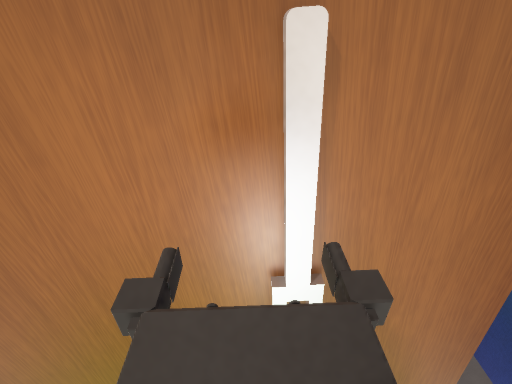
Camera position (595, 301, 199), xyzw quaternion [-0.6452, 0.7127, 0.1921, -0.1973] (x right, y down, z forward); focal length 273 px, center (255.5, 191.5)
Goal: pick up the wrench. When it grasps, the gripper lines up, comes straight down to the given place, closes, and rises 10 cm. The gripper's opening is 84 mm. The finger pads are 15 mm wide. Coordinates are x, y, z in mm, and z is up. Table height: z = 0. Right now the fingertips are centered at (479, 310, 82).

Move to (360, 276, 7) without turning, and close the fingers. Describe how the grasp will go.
It swings in the fingers, since they grip too far from its center of mass.
